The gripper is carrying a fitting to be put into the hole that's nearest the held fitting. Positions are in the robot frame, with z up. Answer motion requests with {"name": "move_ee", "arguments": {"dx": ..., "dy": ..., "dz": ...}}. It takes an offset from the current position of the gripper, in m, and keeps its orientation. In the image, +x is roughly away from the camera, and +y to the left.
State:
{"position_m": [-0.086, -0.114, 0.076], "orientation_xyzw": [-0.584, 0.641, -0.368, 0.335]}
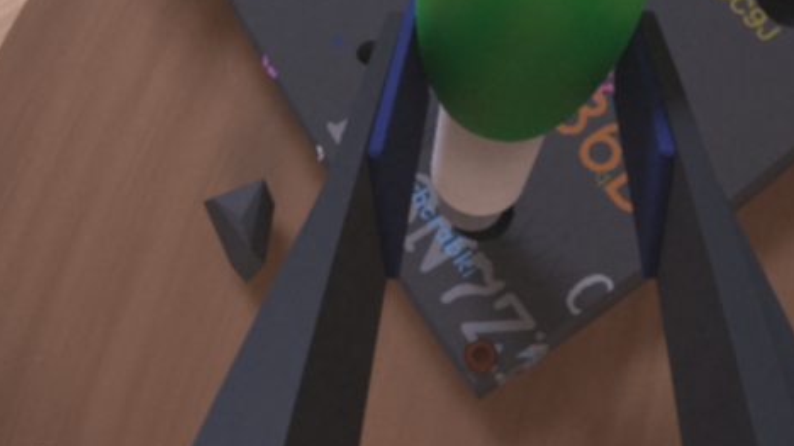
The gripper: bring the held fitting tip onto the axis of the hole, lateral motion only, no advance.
{"name": "move_ee", "arguments": {"dx": 0.002, "dy": -0.002, "dz": 0.000}}

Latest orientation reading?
[-0.584, 0.641, -0.368, 0.335]
